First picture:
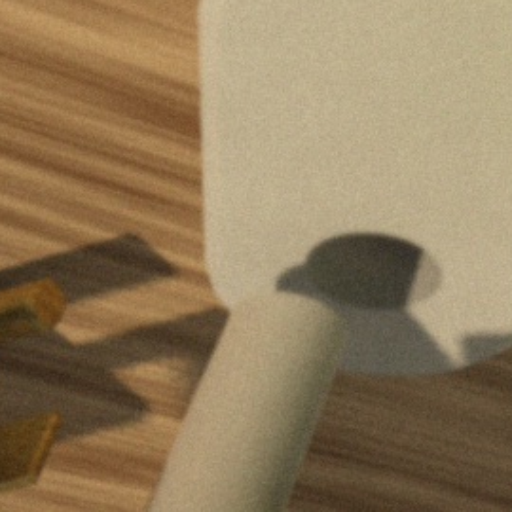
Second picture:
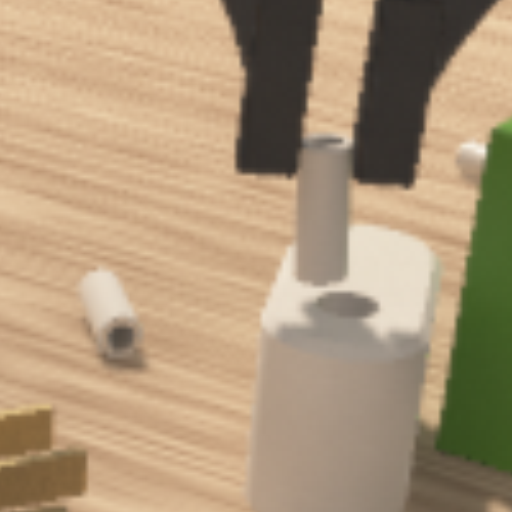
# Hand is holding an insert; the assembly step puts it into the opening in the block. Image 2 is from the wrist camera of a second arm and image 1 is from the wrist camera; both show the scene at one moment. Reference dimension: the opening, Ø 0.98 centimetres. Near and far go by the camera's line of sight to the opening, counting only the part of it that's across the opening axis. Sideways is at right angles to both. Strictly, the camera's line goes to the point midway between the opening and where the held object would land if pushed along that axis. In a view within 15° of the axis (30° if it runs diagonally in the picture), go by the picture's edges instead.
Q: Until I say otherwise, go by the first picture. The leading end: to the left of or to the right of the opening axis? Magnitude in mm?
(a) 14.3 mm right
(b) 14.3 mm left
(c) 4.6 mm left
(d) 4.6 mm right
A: c

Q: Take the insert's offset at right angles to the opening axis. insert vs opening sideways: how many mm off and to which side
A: 4.6 mm, left

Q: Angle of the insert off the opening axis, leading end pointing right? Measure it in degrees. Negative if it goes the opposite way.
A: 5
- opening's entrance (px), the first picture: (373, 272)
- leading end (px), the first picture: (290, 324)
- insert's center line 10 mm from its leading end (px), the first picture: (234, 462)
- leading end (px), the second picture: (320, 275)
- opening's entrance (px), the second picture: (348, 304)
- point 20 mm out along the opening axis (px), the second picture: (366, 178)
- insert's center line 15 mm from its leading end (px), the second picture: (324, 179)
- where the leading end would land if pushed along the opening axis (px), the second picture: (316, 301)
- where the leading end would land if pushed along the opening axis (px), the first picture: (307, 270)
